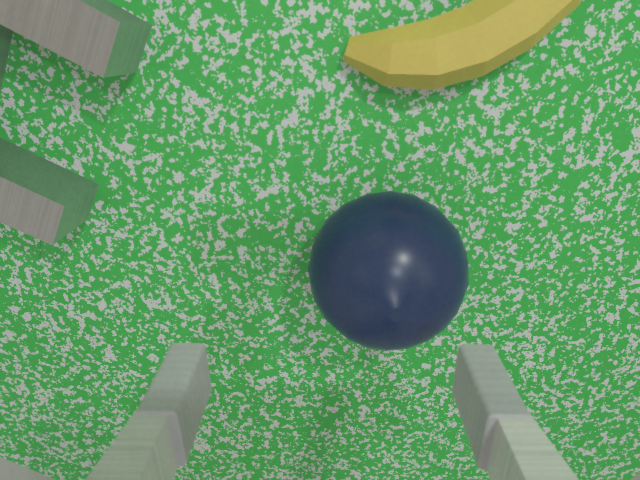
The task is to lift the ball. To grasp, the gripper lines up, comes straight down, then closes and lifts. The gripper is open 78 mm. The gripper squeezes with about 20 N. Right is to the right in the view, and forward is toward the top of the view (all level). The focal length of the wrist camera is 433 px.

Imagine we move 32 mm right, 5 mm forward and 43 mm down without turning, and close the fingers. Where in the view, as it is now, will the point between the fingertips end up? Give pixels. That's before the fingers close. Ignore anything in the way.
(411, 286)

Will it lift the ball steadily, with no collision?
No.

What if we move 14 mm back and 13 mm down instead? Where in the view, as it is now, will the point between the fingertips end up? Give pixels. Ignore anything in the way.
(330, 373)

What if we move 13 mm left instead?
(290, 367)

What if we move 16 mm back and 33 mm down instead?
(330, 343)

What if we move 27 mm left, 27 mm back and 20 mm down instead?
(261, 386)

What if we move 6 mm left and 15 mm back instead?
(313, 403)

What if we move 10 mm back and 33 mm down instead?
(330, 332)

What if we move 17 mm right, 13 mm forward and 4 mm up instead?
(389, 344)
